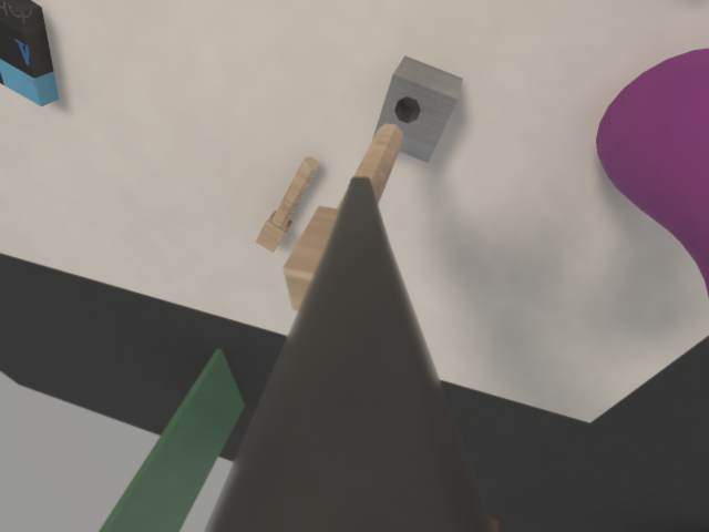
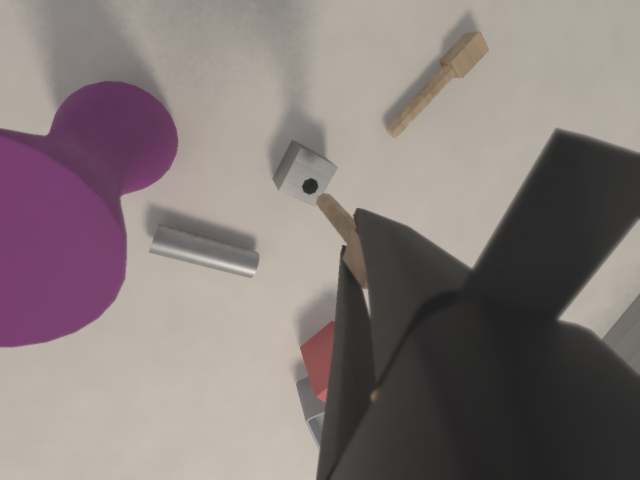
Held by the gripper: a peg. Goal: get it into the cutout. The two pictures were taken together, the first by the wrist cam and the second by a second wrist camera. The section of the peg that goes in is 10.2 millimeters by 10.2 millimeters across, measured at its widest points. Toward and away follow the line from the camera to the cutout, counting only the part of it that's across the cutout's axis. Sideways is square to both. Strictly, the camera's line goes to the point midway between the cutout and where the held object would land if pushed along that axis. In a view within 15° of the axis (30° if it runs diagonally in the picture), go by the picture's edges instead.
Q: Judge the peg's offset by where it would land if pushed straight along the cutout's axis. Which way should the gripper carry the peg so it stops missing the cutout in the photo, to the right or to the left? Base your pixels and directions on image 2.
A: It should carry it to the left.
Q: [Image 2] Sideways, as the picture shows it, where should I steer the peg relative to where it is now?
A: Further left
